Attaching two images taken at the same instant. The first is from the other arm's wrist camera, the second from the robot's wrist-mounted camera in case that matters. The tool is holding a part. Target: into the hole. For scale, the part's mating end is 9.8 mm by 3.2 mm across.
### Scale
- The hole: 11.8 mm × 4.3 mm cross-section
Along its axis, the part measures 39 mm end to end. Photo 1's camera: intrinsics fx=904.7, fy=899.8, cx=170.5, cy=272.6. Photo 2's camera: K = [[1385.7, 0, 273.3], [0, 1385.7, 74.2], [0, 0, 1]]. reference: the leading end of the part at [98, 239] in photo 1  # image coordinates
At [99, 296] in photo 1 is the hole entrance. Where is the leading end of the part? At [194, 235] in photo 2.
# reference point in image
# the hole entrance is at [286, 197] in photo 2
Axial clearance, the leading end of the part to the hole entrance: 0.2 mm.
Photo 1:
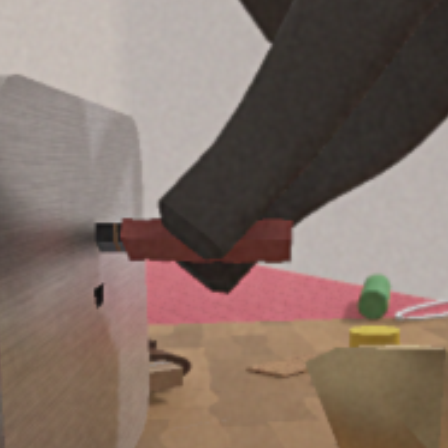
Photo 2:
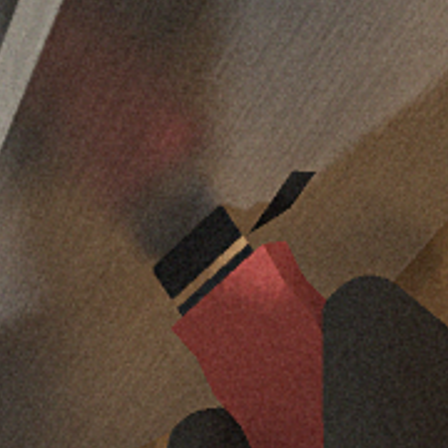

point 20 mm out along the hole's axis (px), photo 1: [197, 294]
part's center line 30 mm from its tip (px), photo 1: [246, 241]
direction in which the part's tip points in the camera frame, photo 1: [-0.99, -0.02, 0.11]
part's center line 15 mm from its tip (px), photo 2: [285, 368]
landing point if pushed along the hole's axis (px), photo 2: [193, 233]
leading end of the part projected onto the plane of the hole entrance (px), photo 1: [97, 239]

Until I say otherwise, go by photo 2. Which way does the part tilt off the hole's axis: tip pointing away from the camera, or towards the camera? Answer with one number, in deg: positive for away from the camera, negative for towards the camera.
-1

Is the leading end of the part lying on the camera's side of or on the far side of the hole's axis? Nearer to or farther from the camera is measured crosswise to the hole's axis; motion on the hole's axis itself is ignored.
camera's side

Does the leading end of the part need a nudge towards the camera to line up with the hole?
no

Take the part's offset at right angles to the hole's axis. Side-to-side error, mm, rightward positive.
-9.3 mm

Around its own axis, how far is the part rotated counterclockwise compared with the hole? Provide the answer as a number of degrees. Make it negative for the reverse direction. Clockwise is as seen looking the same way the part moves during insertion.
-28

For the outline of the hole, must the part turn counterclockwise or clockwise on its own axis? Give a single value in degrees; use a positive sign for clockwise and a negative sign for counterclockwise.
-28

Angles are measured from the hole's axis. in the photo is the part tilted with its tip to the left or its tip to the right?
left
